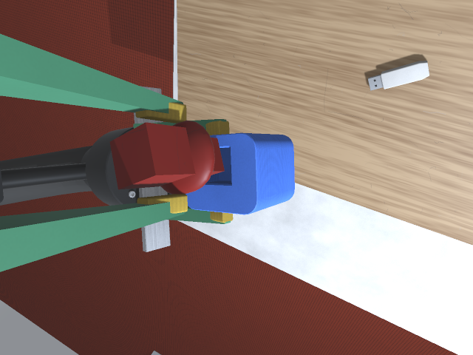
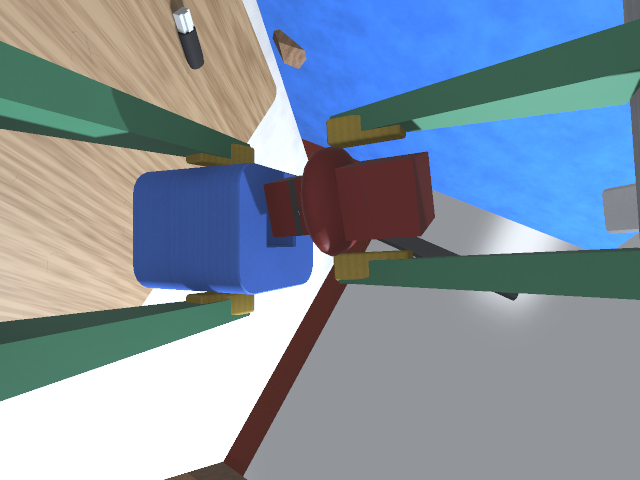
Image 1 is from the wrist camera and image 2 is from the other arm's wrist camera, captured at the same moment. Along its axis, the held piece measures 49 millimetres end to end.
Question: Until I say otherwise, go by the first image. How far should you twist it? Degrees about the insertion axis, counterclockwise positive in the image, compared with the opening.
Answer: -14.9

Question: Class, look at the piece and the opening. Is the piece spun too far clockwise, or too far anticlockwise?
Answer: anticlockwise

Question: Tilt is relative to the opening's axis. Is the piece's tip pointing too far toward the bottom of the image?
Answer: Yes

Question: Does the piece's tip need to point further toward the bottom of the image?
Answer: No

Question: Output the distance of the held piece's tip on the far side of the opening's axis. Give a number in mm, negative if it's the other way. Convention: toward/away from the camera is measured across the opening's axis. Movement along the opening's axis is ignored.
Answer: 3.0

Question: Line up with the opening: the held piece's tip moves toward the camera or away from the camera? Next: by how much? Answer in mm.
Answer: Toward, 3.0 mm

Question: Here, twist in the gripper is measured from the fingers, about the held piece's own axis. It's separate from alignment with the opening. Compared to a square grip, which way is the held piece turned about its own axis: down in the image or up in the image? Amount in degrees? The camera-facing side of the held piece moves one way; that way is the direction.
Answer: Up, 14.9 degrees

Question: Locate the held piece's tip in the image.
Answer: (209, 159)

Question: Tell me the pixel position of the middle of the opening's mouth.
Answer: (215, 166)

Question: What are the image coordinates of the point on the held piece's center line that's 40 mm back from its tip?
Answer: (148, 157)

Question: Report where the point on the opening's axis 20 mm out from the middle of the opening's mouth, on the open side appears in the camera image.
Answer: (189, 168)

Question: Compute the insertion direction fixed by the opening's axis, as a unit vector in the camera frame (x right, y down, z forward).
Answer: [0.58, -0.09, 0.81]

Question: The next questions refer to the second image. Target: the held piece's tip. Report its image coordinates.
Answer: (280, 206)

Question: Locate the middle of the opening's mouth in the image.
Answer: (282, 217)

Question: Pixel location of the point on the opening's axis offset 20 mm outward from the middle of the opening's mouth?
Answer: (334, 216)

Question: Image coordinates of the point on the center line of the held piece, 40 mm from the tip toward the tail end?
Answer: (395, 193)

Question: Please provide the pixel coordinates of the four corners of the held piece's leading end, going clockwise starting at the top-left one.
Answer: (263, 185), (287, 178), (295, 224), (272, 235)

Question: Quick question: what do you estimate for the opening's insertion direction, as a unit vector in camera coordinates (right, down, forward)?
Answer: [-0.91, 0.00, 0.42]

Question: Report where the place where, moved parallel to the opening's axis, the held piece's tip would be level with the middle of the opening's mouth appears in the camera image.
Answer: (277, 206)

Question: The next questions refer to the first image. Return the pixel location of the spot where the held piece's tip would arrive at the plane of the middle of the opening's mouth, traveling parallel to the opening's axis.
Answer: (210, 159)

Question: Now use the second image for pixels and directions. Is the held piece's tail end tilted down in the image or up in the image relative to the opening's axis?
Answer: Up

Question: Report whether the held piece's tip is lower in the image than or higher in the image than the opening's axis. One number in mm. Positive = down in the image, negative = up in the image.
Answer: -4.0

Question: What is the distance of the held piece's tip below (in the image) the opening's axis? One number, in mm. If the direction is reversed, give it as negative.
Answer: -4.0
